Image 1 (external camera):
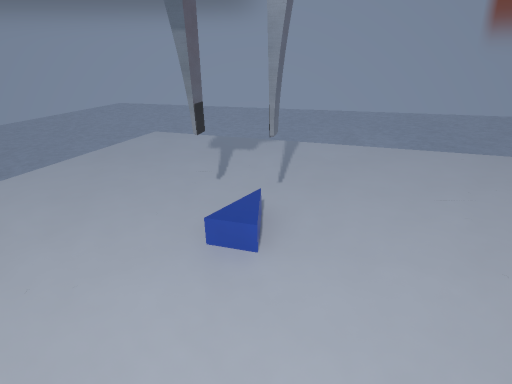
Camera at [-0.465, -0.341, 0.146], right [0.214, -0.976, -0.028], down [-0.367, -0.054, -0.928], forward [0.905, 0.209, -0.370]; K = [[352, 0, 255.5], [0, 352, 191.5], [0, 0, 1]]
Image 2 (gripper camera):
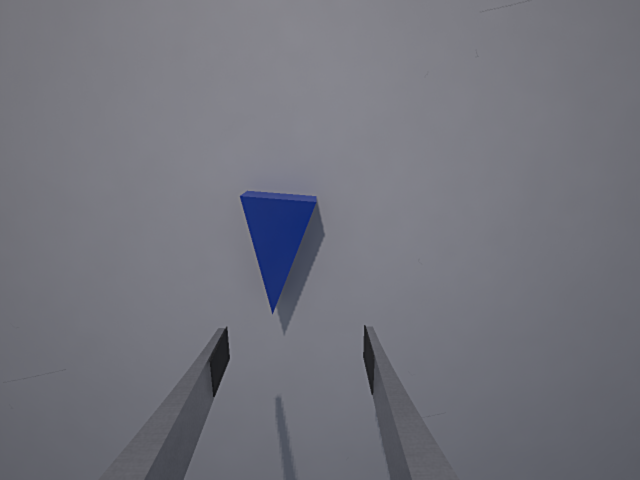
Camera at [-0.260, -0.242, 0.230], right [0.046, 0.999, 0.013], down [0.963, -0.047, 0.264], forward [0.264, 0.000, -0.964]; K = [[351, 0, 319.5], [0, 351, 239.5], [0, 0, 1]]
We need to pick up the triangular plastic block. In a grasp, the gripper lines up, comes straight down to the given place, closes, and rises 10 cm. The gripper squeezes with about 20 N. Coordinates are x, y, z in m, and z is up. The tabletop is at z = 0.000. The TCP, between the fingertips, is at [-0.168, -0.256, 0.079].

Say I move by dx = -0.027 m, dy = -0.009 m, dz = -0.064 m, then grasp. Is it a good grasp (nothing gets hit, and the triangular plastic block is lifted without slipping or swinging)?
Yes.

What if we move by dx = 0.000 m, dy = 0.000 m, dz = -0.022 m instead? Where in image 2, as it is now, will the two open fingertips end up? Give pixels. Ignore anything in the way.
[238, 320] and [358, 319]

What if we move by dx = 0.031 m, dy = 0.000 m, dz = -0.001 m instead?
[236, 396] and [364, 394]

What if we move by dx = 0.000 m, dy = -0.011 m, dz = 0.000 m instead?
[205, 344] and [339, 342]
